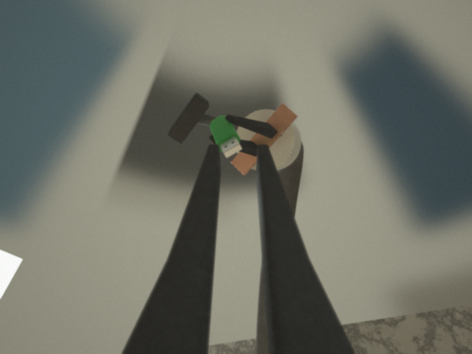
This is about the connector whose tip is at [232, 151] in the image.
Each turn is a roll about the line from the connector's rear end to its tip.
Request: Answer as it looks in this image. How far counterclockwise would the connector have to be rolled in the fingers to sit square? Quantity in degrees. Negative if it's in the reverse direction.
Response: 22
